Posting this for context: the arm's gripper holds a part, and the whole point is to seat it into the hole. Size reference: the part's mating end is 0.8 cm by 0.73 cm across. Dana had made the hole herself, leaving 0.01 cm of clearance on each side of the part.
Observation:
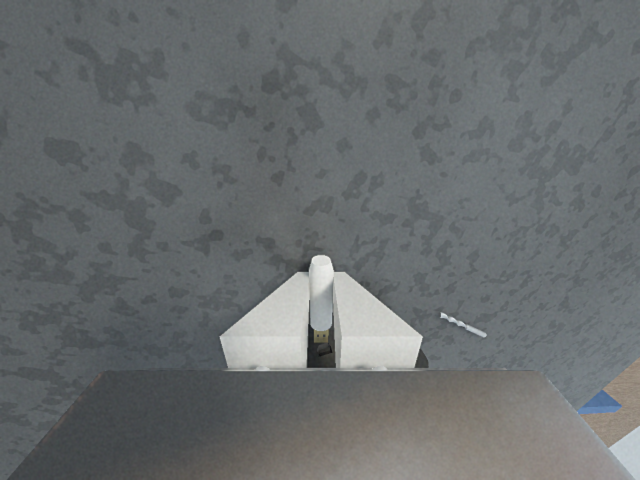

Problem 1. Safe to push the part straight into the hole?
Not yet. Tilt the part's tail end 12° to the left, pivoting on its tip. Roll it 10° anticlockwise, as seen from its tail end. Shift the part 4.0 mm toward the viewer. Then push it straight in.
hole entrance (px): [324, 349]
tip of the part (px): [321, 337]
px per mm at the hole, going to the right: 1.7
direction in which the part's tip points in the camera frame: [0.00, 0.89, 0.46]
